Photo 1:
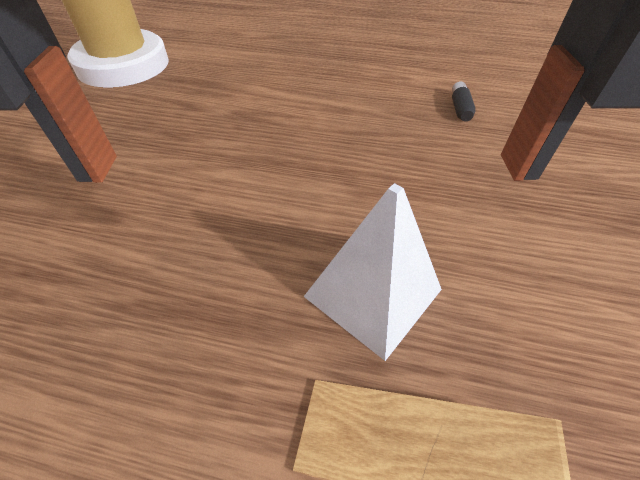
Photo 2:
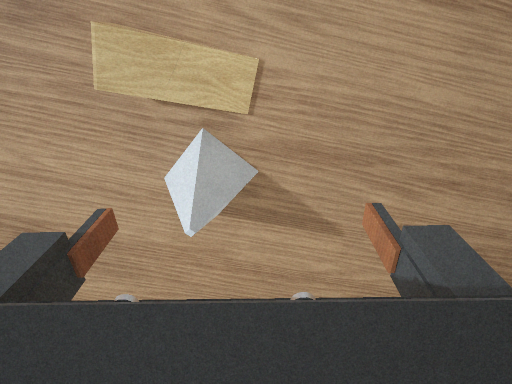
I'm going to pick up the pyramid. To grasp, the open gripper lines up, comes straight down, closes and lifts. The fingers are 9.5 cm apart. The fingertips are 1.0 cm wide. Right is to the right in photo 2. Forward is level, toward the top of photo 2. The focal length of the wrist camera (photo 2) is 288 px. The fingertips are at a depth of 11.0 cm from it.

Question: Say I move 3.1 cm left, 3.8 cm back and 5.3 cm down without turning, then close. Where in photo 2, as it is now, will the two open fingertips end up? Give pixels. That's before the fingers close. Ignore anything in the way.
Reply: (117, 221) and (272, 218)

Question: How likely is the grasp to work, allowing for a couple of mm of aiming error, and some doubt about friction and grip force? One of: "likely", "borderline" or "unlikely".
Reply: borderline

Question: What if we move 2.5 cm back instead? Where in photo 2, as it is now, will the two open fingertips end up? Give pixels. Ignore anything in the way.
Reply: (129, 266) and (352, 262)

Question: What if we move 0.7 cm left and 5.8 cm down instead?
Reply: (148, 160) and (317, 156)
